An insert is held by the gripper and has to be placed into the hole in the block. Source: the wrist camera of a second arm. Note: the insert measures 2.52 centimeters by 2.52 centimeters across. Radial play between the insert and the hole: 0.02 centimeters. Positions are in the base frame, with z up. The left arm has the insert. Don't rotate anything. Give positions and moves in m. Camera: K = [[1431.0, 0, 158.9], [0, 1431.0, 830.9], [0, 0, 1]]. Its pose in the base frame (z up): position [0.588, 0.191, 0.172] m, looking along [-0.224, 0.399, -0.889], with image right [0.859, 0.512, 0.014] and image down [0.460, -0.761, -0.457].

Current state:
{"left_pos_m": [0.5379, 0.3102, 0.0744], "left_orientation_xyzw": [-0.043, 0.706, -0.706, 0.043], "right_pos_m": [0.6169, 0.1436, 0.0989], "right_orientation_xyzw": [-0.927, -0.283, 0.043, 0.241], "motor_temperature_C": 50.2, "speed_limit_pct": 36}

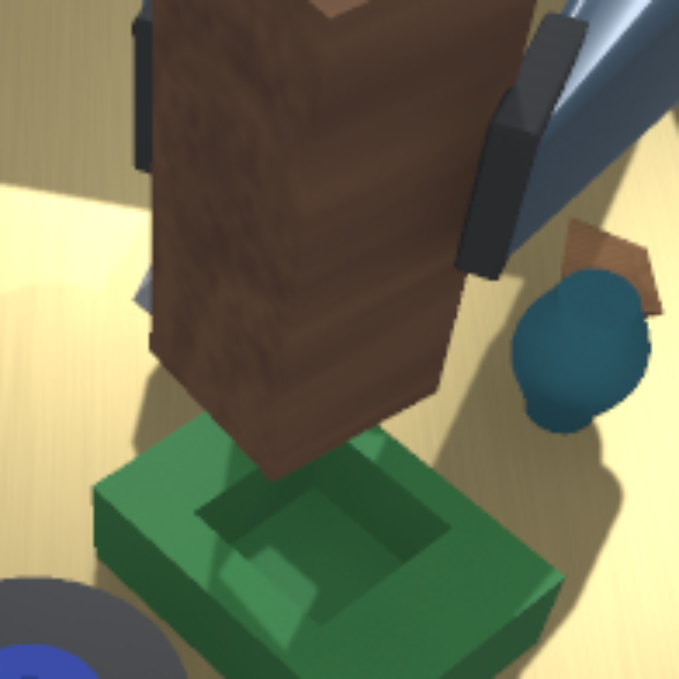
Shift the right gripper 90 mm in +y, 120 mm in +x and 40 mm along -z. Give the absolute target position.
[0.7369, 0.2336, 0.0589]

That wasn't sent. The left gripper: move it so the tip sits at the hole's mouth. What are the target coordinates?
[0.5442, 0.3127, 0.0478]
